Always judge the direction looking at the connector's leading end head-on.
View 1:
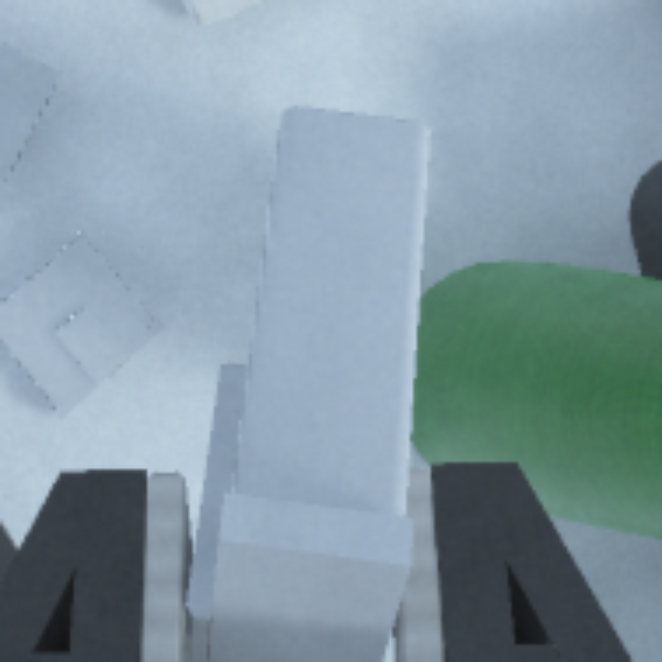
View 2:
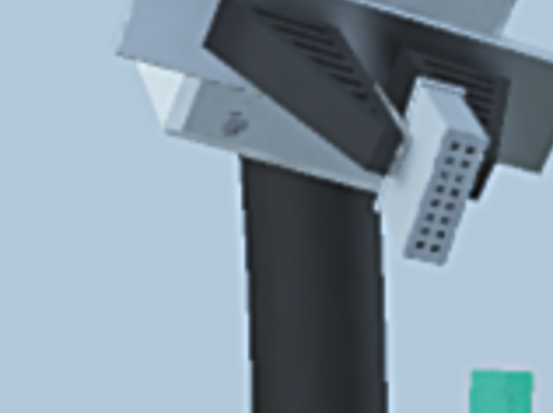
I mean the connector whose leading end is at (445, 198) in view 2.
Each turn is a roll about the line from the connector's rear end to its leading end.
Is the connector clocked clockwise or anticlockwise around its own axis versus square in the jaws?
anticlockwise
